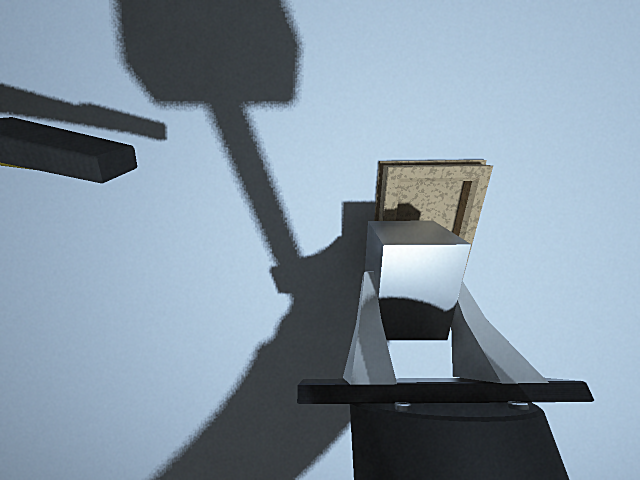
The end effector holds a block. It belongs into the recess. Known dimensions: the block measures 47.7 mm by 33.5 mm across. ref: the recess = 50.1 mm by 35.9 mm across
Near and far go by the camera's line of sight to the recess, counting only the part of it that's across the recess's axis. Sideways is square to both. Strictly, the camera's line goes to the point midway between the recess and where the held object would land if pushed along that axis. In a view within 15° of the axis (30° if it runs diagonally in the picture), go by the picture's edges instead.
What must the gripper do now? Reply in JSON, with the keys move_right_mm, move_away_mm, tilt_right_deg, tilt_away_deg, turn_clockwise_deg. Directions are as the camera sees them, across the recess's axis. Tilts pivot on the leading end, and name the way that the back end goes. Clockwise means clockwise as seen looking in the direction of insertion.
{"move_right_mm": 24.6, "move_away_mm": -1.1, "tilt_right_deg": -1, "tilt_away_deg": 2, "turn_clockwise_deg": 0}
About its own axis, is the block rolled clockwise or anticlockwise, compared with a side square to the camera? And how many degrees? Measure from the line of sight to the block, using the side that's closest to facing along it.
Clockwise, 35°
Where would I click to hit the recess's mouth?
(429, 229)
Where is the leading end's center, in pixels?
(395, 262)
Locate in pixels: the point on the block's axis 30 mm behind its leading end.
(416, 293)
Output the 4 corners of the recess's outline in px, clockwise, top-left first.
(401, 182), (474, 181), (453, 270), (390, 270)
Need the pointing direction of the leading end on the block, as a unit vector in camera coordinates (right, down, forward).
[0.01, -0.36, 0.93]
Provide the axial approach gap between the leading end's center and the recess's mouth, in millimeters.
3.4 mm
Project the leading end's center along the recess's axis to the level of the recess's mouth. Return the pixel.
(393, 259)
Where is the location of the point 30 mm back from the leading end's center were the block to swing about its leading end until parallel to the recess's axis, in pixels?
(416, 295)
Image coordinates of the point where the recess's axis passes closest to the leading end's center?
(432, 231)
